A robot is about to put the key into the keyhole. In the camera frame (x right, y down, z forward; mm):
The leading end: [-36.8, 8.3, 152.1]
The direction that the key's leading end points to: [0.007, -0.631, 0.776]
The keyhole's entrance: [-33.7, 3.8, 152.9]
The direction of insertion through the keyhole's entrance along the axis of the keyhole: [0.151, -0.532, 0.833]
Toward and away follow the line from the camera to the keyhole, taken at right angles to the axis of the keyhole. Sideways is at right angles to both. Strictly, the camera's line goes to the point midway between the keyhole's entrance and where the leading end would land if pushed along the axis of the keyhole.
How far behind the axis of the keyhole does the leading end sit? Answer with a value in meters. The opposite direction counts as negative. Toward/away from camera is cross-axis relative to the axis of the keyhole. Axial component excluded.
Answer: 0.0042
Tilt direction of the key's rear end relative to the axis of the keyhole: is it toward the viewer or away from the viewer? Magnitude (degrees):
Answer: Away, 1°
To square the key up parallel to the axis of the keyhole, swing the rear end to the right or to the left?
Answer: Left
